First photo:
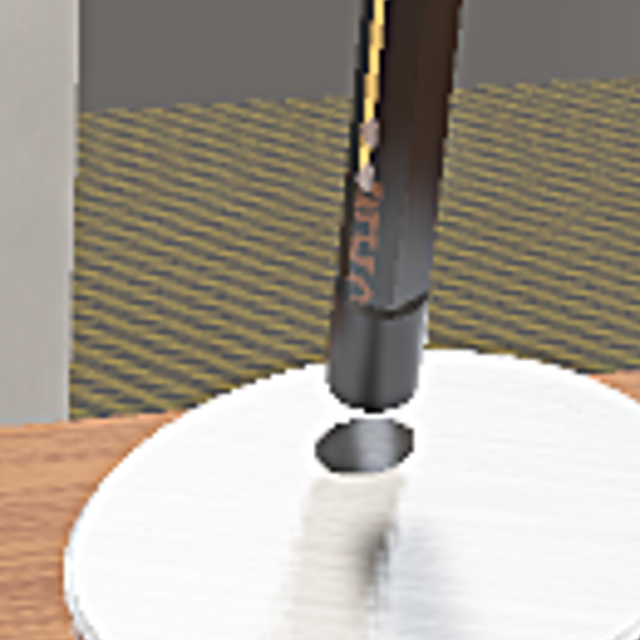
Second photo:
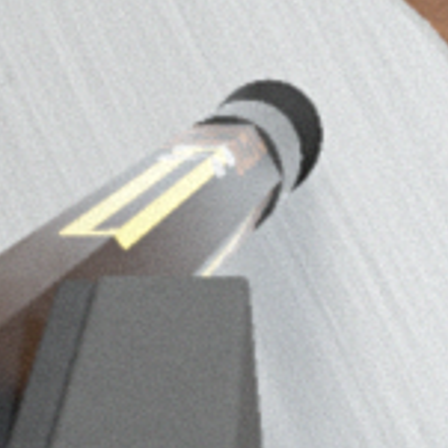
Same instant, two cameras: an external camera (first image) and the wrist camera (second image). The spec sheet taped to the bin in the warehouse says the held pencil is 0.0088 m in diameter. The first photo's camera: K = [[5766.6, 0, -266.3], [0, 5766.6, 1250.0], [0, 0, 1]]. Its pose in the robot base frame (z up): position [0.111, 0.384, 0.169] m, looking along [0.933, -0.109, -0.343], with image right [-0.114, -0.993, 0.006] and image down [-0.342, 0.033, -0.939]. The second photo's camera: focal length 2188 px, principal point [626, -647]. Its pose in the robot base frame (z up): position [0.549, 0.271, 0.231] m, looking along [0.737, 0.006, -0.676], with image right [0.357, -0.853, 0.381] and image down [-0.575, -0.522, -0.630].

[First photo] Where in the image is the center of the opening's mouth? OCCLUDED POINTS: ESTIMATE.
[364, 445]

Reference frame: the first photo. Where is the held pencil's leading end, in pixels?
[371, 385]

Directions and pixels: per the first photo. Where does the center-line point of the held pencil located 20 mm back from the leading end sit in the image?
[388, 230]

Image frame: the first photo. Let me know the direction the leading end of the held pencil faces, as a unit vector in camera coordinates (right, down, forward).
[0.02, 0.58, 0.82]

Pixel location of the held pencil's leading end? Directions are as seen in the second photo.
[246, 157]

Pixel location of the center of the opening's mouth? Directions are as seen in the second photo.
[264, 139]

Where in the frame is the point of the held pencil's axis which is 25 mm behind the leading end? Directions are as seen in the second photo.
[198, 199]

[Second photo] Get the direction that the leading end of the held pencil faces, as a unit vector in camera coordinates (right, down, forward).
[-0.04, 0.24, 0.97]

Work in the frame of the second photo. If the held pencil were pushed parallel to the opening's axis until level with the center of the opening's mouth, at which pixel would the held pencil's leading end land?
[257, 174]

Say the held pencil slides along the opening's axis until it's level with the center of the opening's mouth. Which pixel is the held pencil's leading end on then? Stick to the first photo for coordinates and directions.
[380, 459]

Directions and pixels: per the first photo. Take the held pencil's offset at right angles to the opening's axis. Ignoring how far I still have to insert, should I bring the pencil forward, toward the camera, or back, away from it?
I should bring it back.

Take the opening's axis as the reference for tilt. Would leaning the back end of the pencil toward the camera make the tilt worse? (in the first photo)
Yes

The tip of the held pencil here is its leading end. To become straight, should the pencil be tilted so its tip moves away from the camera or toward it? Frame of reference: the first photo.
It should be tilted so its tip moves toward the camera.

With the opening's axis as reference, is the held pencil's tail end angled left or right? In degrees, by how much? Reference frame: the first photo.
9° right
